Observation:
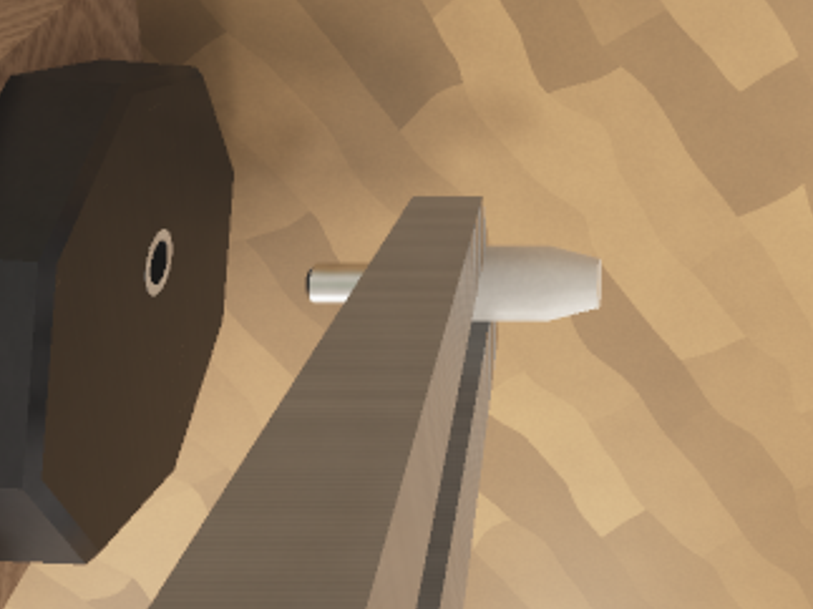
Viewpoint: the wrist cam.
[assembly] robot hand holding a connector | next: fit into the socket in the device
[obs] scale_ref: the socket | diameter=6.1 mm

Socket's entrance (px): (158, 262)
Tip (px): (310, 282)
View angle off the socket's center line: 70°
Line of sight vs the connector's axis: 71°
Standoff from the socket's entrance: 21 mm
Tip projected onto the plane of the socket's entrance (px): (152, 272)
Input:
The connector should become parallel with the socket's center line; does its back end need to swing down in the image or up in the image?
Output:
Down
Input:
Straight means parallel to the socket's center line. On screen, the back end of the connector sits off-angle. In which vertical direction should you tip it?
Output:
Down
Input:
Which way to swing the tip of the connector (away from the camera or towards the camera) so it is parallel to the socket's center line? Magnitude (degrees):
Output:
6° towards
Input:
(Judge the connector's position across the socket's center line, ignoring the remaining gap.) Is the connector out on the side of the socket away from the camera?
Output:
No
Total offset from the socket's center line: 2 mm
